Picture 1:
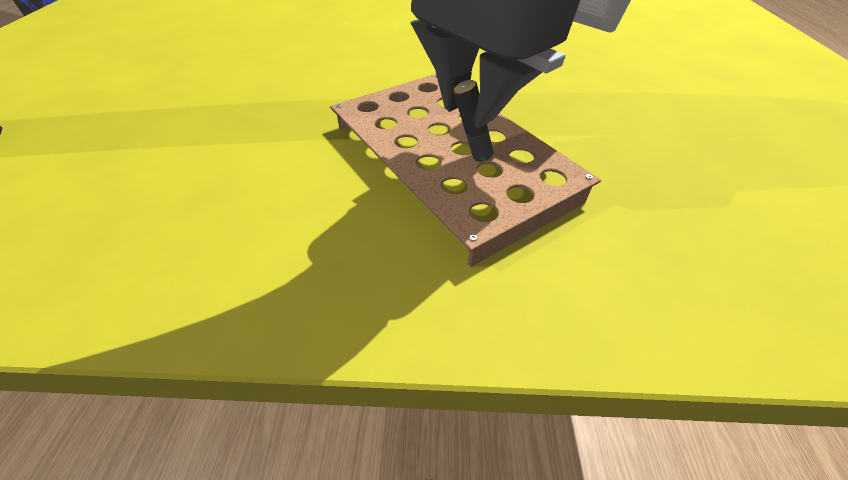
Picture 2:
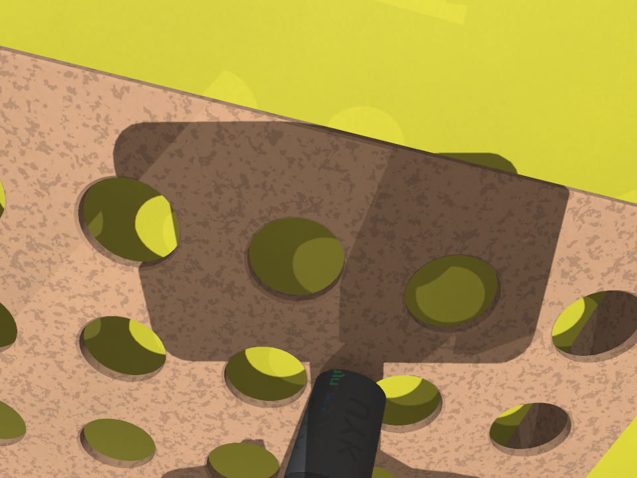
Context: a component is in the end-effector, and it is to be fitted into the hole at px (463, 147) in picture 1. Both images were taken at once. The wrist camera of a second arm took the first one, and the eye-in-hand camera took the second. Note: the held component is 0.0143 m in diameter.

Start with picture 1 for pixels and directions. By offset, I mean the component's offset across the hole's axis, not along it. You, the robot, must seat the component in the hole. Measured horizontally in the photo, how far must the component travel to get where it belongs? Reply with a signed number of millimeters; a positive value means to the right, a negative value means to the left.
-14.3 mm
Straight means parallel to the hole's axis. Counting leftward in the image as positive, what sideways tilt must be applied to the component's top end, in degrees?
-19°
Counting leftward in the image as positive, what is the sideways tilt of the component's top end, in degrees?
19°
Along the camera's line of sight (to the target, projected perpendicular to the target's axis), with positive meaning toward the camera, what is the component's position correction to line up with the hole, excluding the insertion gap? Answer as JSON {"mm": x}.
{"mm": -9.4}
